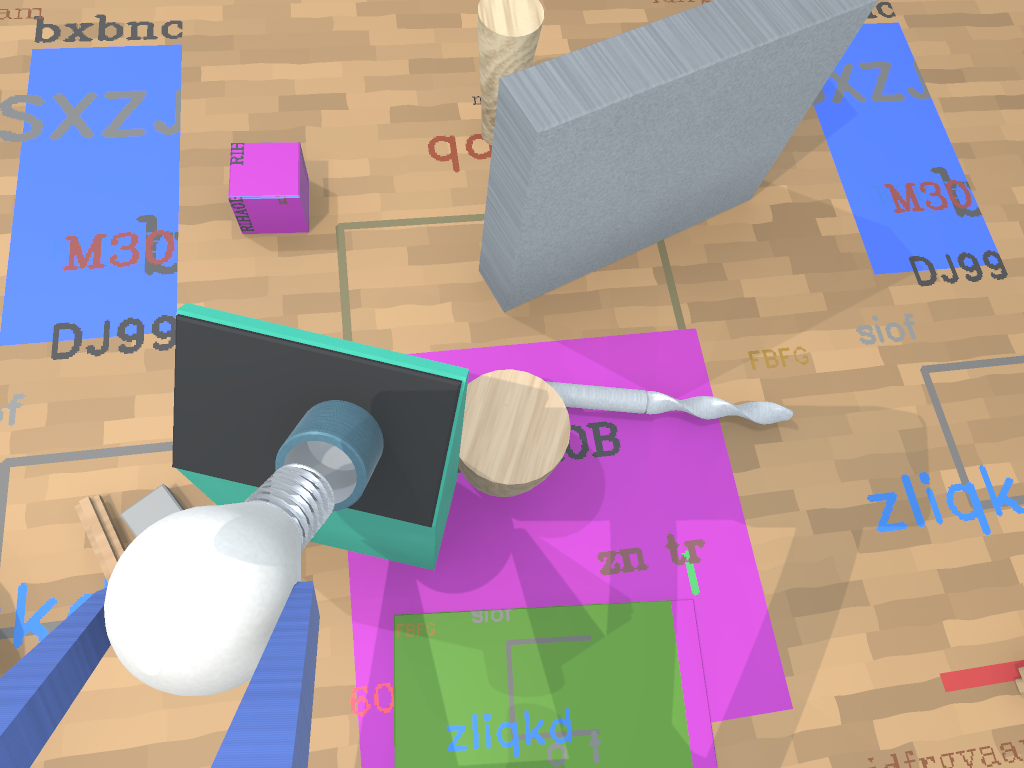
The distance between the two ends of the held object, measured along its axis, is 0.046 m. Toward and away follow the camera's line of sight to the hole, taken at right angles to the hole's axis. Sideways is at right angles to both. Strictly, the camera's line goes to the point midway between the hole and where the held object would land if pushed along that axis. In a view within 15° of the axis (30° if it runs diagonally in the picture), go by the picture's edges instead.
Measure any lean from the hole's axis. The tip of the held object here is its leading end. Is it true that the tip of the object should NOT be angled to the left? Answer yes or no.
no
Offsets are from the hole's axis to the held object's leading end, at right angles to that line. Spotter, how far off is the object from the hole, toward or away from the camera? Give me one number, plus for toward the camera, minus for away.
+0.6 mm
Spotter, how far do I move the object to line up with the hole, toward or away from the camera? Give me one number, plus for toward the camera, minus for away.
-0.6 mm
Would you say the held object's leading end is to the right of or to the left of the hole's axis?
left
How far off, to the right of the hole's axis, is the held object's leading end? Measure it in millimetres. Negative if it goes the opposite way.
-0.7
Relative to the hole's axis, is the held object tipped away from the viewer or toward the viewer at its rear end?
away
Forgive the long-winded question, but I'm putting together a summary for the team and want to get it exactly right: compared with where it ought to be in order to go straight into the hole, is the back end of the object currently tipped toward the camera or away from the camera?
Away
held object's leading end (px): [304, 492]
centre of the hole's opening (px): [320, 473]
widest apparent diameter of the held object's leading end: 69 px
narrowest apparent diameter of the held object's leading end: 50 px
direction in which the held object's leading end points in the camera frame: [0.26, -0.41, 0.87]
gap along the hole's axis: 8.6 mm
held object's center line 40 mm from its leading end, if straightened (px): [213, 639]
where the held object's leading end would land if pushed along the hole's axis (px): [318, 469]
